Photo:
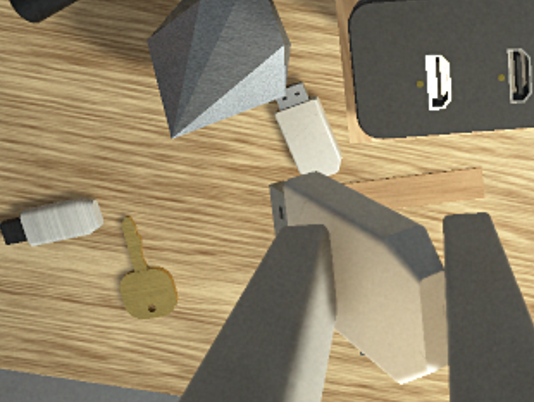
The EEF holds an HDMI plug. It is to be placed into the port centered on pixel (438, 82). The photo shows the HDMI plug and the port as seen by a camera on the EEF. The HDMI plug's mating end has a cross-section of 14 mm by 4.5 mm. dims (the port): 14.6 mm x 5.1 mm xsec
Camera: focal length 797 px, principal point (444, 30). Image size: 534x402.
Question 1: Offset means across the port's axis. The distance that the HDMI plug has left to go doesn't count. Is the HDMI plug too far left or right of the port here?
left

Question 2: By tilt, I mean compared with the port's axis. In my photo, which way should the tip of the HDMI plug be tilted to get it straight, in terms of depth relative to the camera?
Toward the camera

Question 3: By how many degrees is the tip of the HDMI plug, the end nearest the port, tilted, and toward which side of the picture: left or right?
32° to the left

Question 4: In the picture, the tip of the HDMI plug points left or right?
left
